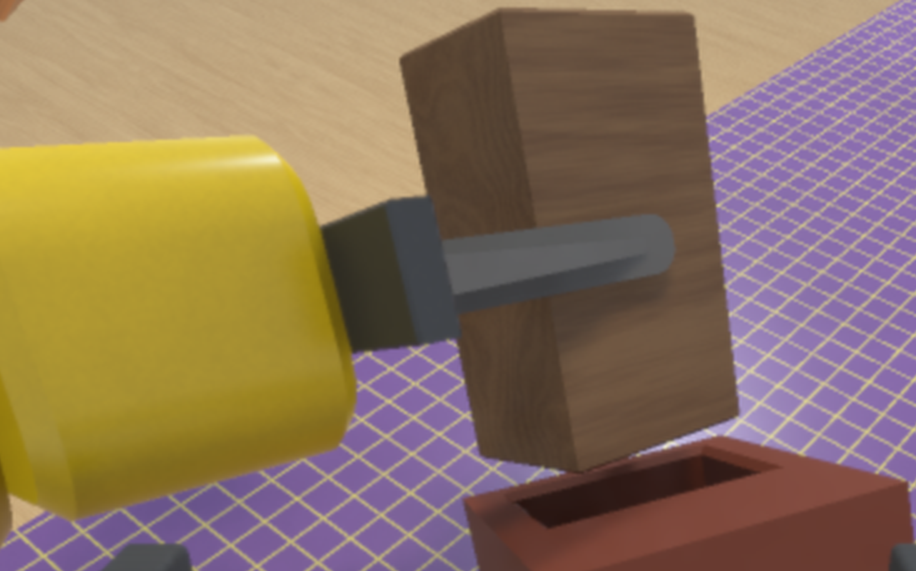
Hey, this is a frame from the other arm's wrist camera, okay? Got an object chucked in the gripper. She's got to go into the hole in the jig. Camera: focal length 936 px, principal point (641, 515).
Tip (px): (610, 438)
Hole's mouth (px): (634, 481)
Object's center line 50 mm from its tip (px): (574, 212)
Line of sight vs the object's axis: 77°
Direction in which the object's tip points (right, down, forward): [0.14, 0.94, 0.30]
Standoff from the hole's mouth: 11.3 mm
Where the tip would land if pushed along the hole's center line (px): (619, 485)
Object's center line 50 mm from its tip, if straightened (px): (568, 213)

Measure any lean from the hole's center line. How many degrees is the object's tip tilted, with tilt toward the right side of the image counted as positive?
-2°

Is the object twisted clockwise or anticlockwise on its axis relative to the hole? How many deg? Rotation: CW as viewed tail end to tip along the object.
Anticlockwise, 21°

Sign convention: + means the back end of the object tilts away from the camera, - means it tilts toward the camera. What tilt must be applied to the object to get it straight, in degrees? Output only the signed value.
+3

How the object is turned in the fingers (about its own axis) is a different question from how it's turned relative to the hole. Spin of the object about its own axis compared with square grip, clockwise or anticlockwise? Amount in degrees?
0°

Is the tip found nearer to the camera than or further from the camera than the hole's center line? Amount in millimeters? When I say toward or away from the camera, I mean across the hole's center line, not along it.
Hard to tell from this view: probably between 4.0 mm nearer and 8.0 mm further. A closer look or another angle would help.
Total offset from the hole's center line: 3.9 mm
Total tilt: 3°
